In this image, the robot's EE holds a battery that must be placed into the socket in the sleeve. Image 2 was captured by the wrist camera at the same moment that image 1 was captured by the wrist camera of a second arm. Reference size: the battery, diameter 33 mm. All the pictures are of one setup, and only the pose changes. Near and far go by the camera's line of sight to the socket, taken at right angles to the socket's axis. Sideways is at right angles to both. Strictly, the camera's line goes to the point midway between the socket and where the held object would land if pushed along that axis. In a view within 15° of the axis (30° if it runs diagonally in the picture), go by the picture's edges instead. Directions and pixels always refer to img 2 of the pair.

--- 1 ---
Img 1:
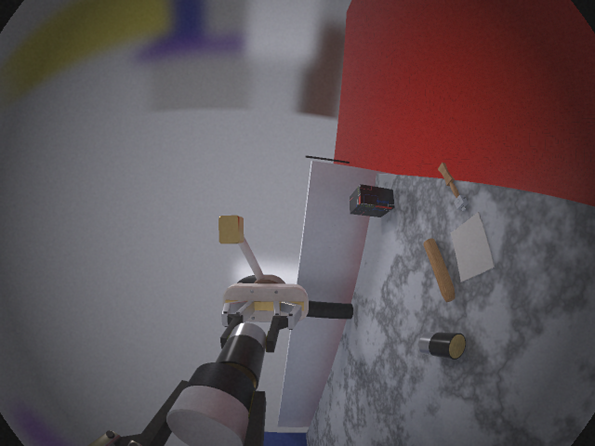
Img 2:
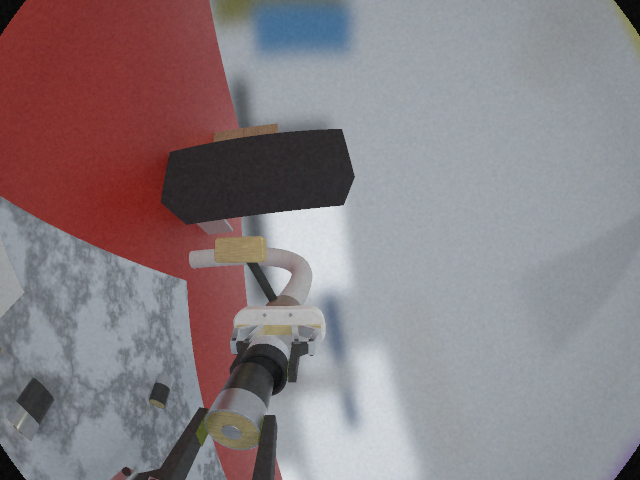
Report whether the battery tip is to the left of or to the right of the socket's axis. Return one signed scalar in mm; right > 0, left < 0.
-5.0
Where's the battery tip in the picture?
(252,380)

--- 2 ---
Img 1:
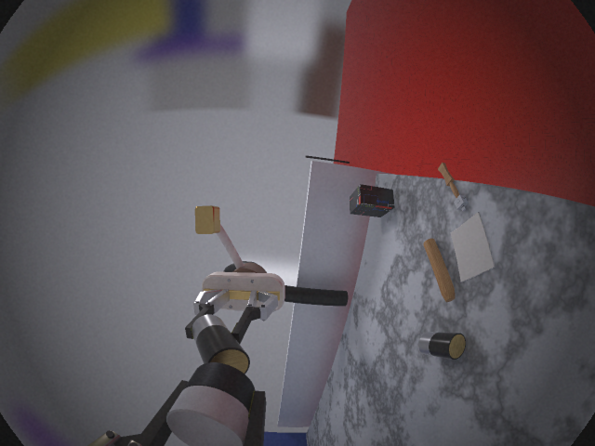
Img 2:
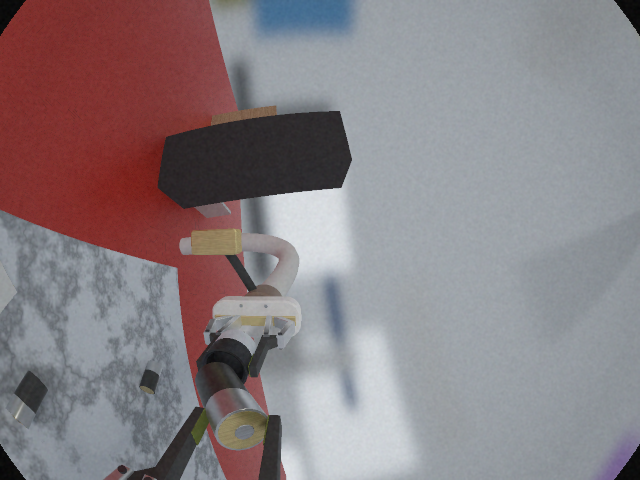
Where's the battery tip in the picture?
(216,380)

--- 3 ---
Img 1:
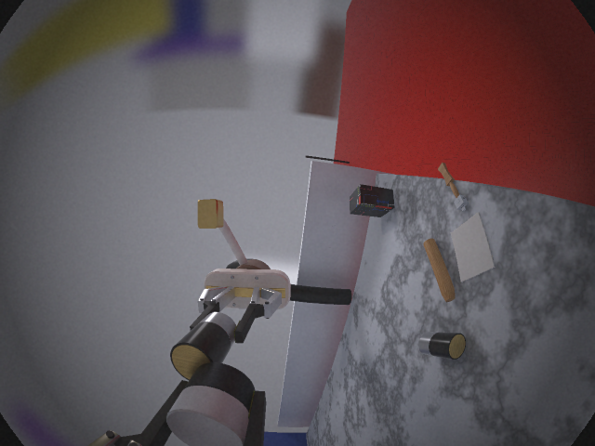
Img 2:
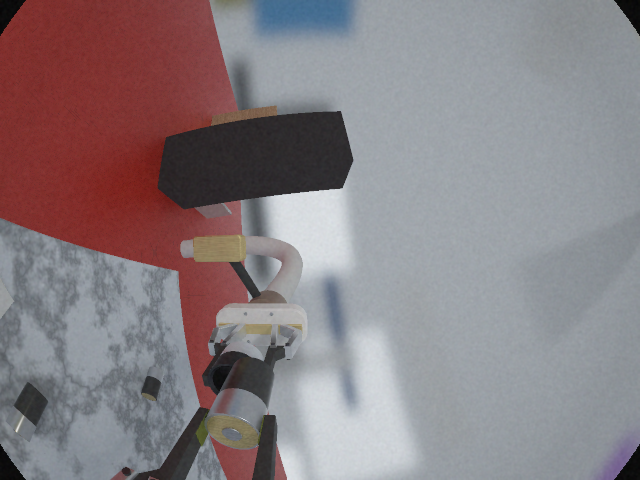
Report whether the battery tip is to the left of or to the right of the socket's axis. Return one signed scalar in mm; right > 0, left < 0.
12.4
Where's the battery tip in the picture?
(253,374)

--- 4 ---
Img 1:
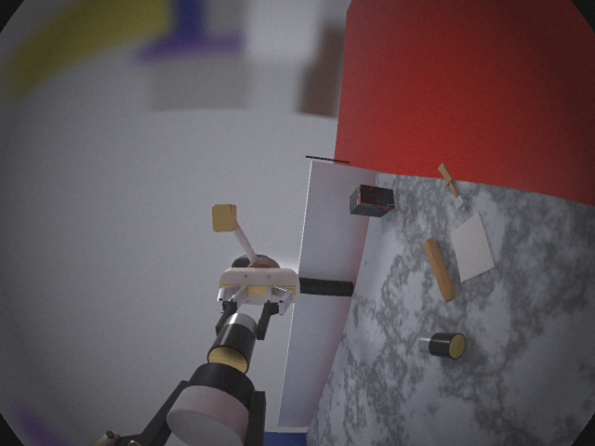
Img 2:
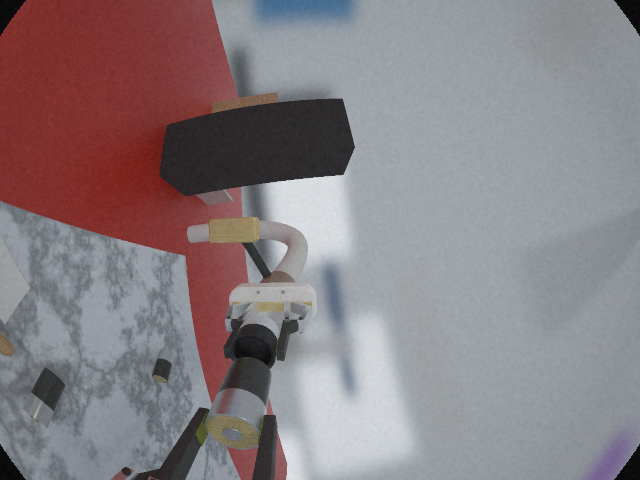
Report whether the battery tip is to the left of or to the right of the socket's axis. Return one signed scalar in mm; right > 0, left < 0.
4.1
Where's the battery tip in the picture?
(250,374)

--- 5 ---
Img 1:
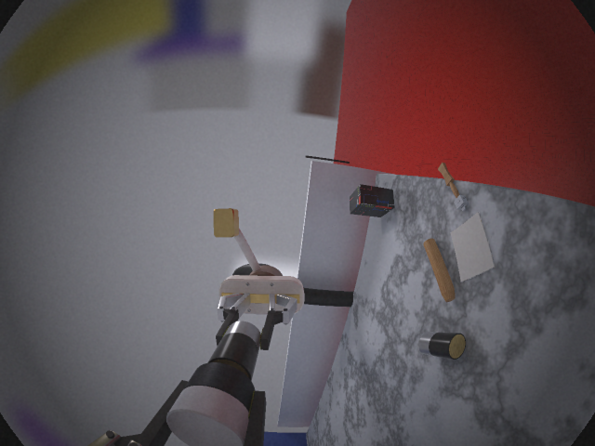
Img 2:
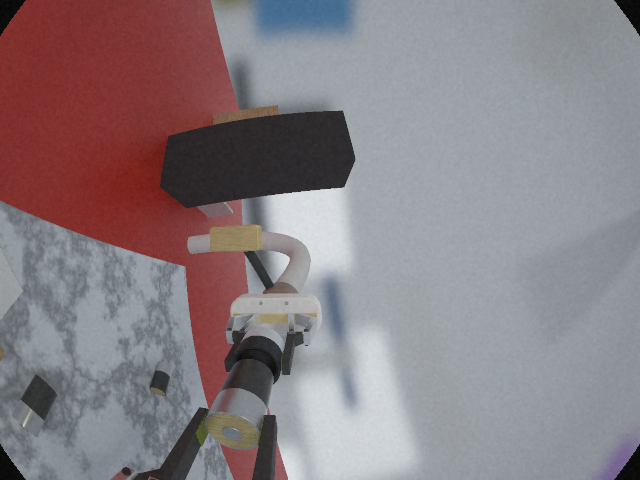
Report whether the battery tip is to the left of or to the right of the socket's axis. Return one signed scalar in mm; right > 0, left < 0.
0.0
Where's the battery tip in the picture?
(252,376)

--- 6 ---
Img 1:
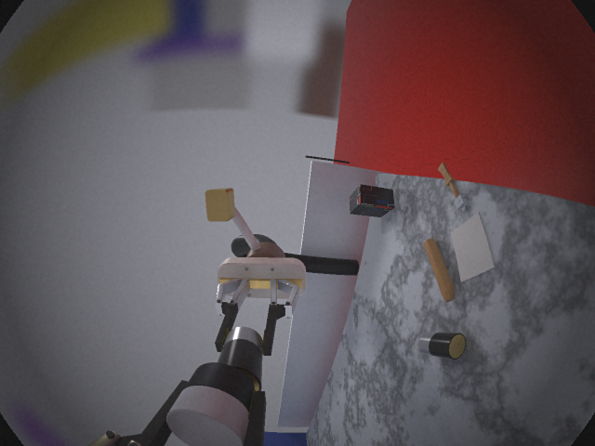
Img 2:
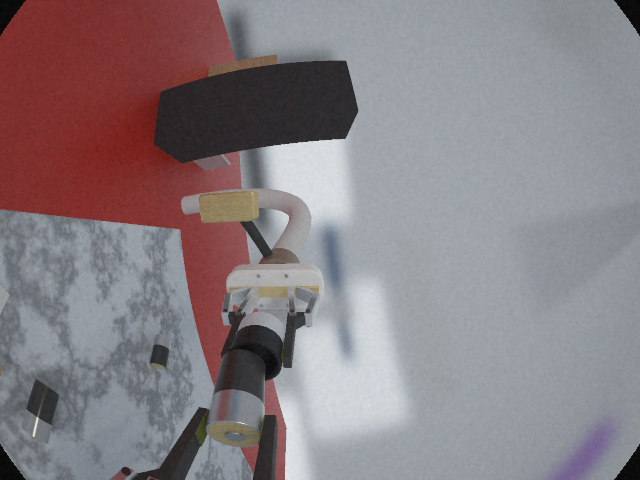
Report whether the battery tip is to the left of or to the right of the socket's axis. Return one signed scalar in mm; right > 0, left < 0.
-7.3
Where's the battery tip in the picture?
(243,365)
